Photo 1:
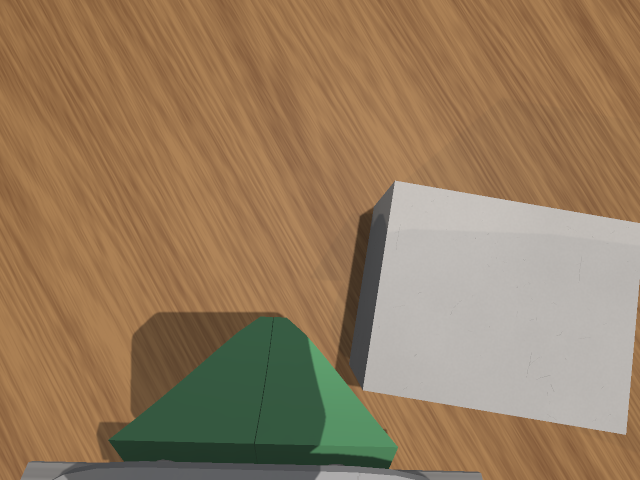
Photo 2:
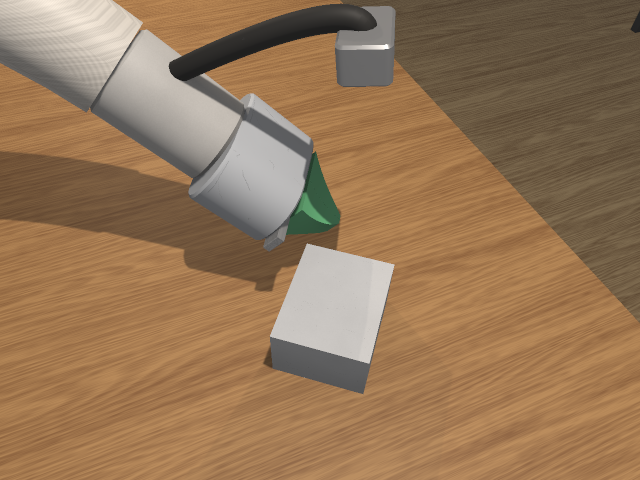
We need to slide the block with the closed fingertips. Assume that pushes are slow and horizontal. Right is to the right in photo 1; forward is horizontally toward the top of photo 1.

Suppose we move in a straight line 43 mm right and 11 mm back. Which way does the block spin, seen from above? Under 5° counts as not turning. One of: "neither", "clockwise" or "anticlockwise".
anticlockwise
